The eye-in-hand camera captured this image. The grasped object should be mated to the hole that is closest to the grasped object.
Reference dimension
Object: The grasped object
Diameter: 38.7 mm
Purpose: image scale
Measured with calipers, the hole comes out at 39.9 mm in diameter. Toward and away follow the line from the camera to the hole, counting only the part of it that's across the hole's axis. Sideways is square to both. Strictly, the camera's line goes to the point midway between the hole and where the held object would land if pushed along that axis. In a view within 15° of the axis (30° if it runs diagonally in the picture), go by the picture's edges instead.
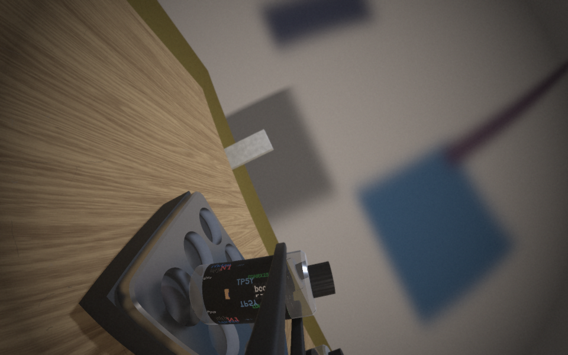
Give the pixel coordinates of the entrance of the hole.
[183, 296]

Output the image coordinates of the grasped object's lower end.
[203, 294]

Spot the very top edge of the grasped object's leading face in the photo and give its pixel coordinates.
[199, 268]

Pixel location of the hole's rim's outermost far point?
[199, 292]

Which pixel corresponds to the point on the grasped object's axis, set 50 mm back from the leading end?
[282, 287]

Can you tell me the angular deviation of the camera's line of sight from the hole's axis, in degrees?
52 degrees

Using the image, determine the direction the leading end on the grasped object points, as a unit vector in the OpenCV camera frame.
[-0.97, 0.22, 0.06]

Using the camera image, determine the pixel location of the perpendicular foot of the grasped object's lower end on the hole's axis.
[199, 292]

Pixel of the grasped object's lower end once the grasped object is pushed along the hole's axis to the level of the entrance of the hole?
[188, 299]

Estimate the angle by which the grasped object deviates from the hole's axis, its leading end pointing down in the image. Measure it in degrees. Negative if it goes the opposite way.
-12

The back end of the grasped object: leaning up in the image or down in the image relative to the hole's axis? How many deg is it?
Down, 12 degrees

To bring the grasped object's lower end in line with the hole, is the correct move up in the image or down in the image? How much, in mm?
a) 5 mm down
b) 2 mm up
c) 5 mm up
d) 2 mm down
b

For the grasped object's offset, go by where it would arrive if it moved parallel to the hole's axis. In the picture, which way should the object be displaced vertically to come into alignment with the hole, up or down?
Up

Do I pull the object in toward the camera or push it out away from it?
Pull it in toward the camera, 4 mm.

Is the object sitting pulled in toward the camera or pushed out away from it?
Pushed out away from the camera, 4 mm.

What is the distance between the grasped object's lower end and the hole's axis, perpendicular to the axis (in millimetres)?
5 mm
